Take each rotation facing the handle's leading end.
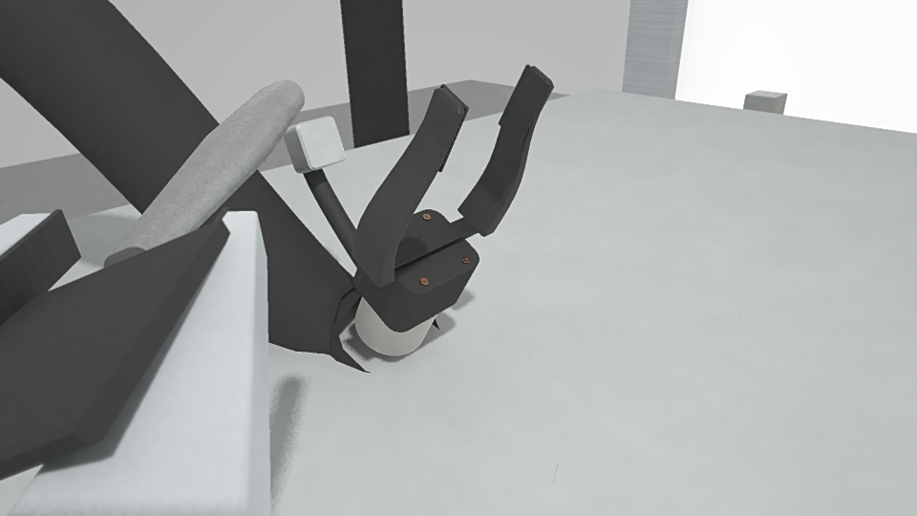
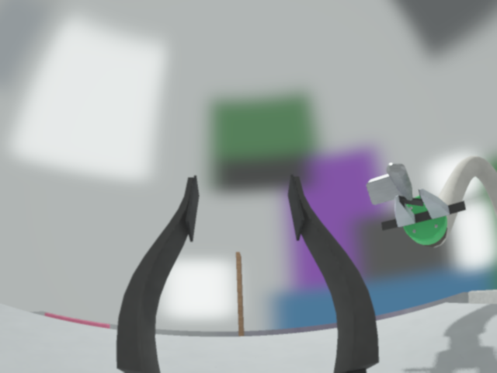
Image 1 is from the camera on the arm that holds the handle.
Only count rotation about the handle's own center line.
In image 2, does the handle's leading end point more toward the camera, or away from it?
Toward
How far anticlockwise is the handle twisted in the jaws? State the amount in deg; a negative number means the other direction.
-20.7
